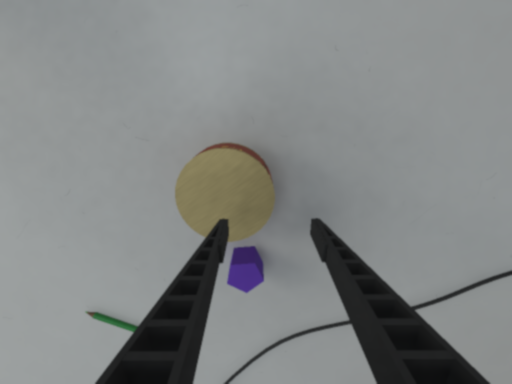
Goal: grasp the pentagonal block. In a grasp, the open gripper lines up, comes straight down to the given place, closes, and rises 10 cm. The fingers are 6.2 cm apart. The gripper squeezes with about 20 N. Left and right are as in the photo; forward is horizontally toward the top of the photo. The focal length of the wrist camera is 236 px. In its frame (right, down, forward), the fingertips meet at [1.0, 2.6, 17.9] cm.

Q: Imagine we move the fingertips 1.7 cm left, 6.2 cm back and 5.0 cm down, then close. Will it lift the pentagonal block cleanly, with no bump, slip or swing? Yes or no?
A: Yes

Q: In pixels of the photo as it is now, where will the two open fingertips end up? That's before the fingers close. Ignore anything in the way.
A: [220, 256] and [279, 256]
